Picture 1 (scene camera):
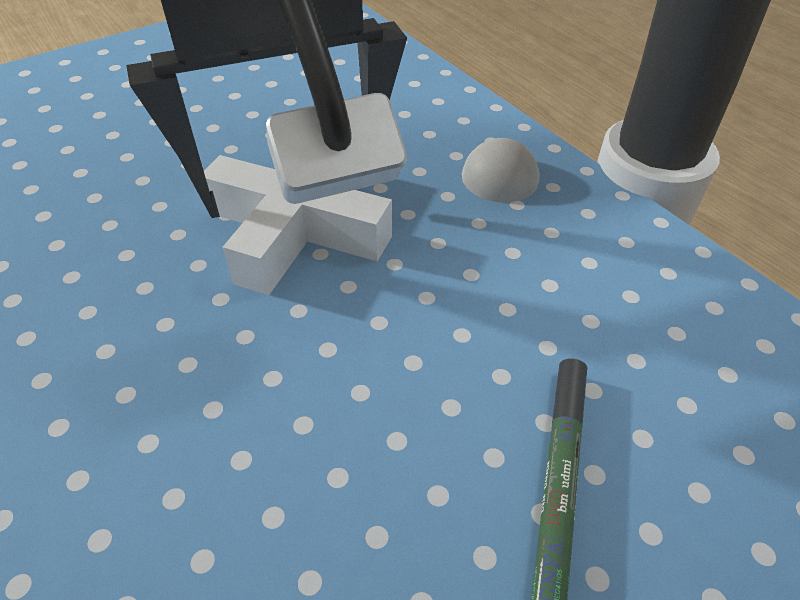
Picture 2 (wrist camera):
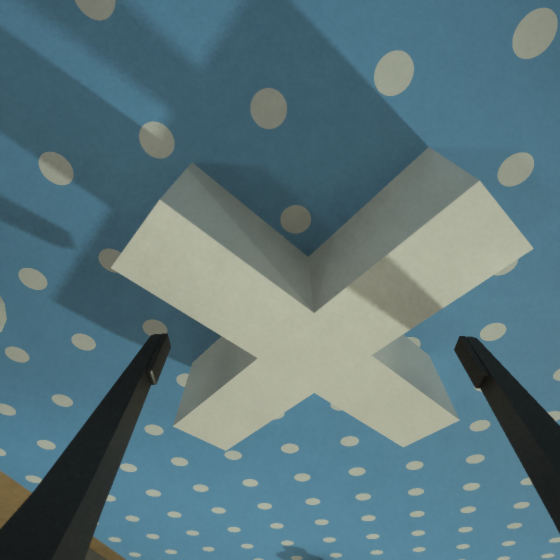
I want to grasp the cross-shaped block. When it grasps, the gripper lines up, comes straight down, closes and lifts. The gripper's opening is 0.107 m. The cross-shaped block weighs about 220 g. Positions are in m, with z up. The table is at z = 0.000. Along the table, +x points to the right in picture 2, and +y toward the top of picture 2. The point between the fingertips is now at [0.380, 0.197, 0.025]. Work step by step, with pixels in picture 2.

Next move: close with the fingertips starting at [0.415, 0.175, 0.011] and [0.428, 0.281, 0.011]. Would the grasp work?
Open fingertips: [388, 355] and [509, 72]
Their height above the table: 0.011 m
Way in: a finger hits the cross-shaped block at [410, 404].
Answer: No
